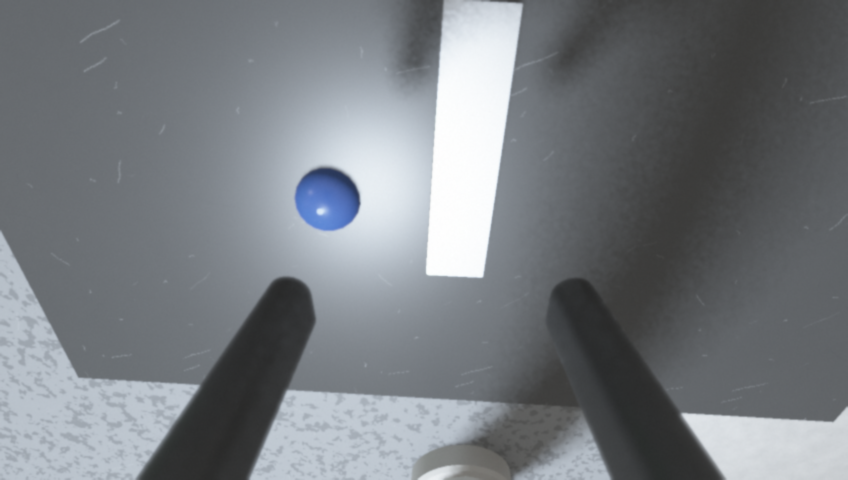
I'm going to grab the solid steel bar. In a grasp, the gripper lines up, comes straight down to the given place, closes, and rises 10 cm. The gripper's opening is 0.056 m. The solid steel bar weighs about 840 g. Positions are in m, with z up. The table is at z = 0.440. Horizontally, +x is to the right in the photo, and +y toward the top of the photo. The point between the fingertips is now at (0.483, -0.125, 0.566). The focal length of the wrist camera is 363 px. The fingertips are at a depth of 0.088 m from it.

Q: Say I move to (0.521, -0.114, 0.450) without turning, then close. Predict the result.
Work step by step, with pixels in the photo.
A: Open fingertips: (451, 147) and (562, 147)
Their height above the table: 0.010 m
Way in: a finger hits the solid steel bar at (434, 166).
Answer: A finger hits the solid steel bar on the way in.
